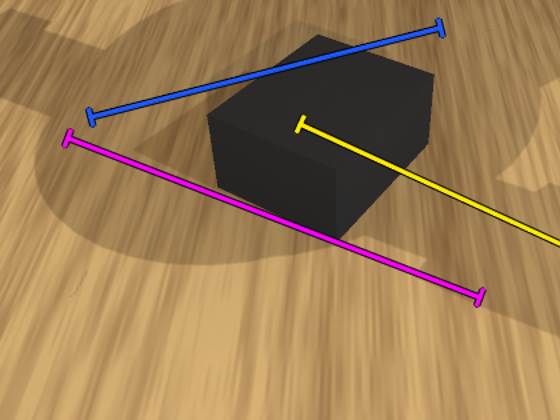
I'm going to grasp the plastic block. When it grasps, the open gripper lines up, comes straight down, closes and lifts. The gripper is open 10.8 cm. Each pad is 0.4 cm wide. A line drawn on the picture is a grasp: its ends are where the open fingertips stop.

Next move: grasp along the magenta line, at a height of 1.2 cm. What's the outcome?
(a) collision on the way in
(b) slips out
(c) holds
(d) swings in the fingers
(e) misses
e
